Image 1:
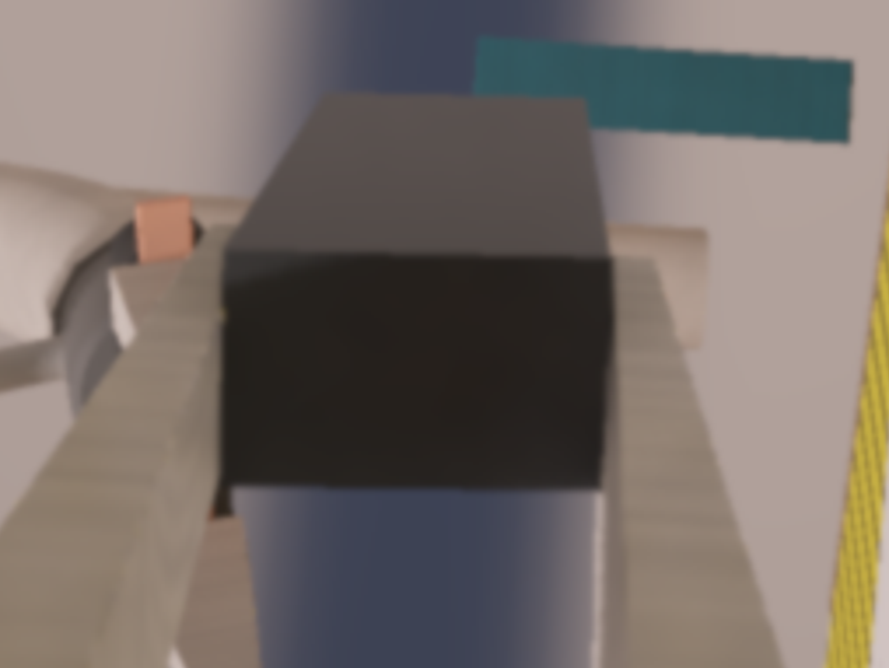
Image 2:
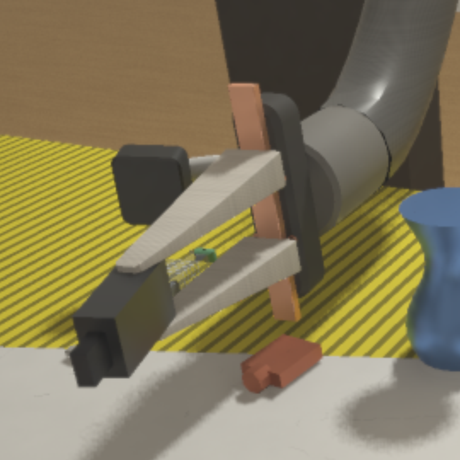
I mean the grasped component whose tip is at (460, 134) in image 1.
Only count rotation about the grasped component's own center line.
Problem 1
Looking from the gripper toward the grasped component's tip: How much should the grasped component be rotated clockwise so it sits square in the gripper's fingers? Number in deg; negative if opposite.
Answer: 3
